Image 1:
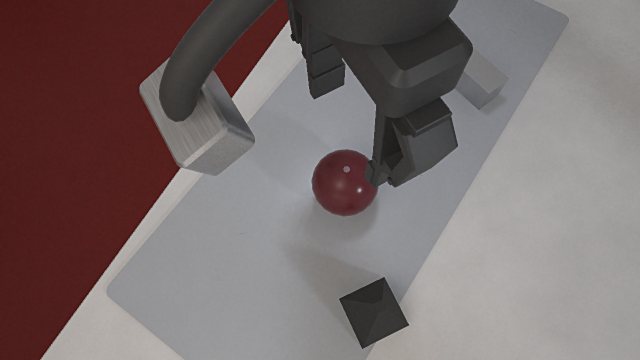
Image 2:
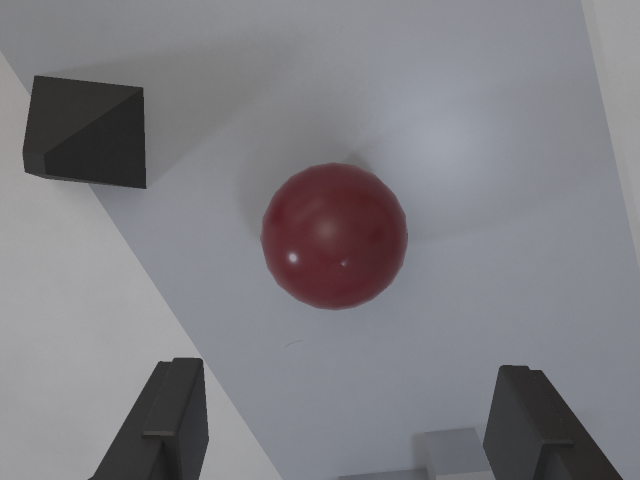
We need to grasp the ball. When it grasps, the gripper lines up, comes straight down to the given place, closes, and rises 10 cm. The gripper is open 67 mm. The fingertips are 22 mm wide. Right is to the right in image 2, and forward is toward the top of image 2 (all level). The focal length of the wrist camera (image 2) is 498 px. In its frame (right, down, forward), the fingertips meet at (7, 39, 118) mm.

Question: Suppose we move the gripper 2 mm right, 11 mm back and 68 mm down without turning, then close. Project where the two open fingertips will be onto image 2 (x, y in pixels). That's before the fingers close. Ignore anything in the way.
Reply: (251, 296) and (432, 301)

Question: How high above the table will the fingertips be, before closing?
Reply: 57 mm

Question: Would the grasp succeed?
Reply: No
